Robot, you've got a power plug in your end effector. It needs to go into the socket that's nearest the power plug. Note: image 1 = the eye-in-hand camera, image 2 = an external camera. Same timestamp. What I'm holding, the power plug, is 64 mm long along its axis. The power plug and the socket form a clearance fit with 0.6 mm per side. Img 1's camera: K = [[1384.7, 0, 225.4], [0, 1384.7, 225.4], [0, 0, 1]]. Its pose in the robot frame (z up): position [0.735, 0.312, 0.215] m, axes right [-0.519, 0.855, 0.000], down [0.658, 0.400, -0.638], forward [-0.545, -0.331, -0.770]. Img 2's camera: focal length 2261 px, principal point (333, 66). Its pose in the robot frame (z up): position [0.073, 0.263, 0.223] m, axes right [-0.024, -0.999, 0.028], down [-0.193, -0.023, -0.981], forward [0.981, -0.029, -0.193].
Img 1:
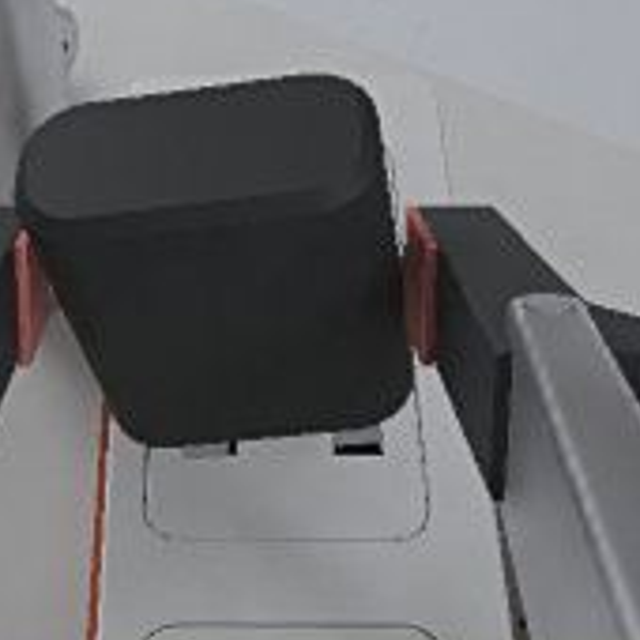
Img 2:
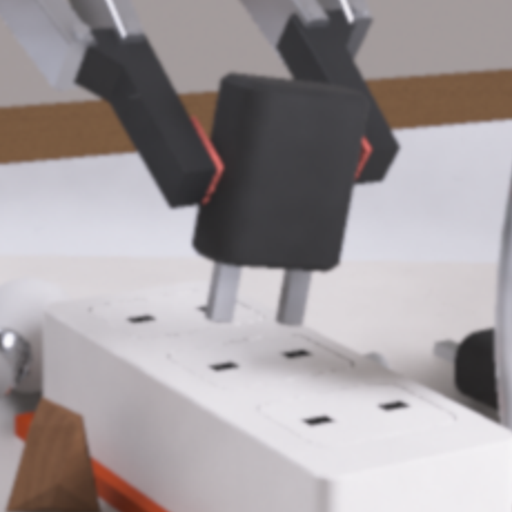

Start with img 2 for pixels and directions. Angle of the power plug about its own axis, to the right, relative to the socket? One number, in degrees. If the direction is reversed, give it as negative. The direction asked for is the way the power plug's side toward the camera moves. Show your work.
Across its leading end, its midline runs from (207, 320) to (298, 324)
Matched to the socket, that would run from (207, 320) to (298, 324)
So it's rolled about 0°
Final answer: 0

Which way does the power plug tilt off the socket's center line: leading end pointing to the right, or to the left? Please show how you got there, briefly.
Leading end at (253, 322)
50 mm back along its center line: (287, 136)
If it were straight, that would be at (257, 136)
The difference has a component of 29.6 px to the right
At about 3.86 px/mm, that's 29.6 / 3.86 = 7.7 mm
Its top leans asin(7.7 / 50) = 9° that way, so its leading end points to the left
Final answer: left

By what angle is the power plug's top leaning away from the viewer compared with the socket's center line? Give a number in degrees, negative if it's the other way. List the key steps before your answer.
If it were straight, the power plug would be seen about 72° from end-on
It's seen about 79° from end-on
Its top leans 79 - 72 = 7° away from the viewer, so its leading end points toward the viewer
Final answer: +7

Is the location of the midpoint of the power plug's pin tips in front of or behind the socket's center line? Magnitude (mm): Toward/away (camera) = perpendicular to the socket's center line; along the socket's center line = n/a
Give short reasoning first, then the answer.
Img 2: leading end at (253, 322), socket at (260, 360)
Img 1: leading end at (282, 440), socket at (284, 440)
Let g be the gap along the axis, d the offset away from img 2's camera, and s the offset to the right in img 2
s ≈ -2.0 mm
In img 2 it looks 9.7 mm out along the axis: 0.95 g + 0.32 d = 9.7
In img 1 it looks 0.0 mm out along the axis: 0.51 g - 0.77 d + 0.38 s = 0.0
Solving: g = 8.6 mm, d = 4.7 mm
Final answer: behind, 4.7 mm
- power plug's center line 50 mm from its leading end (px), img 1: (215, 224)
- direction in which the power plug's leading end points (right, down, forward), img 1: [0.18, 0.62, 0.76]
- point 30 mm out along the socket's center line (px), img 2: (263, 249)
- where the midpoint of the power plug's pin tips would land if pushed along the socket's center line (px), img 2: (253, 354)
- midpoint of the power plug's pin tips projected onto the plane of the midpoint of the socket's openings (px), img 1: (280, 470)
